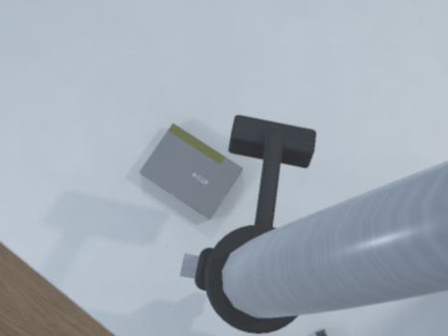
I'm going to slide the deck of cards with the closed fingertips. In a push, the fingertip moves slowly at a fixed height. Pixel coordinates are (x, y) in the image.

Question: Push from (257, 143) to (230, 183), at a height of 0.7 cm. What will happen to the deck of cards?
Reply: It slides, and turns clockwise by about 25° (seen from above).

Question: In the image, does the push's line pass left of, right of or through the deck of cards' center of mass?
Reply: Right of it

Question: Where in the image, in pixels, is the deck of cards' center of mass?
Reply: (191, 171)

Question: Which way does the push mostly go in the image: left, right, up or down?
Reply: down
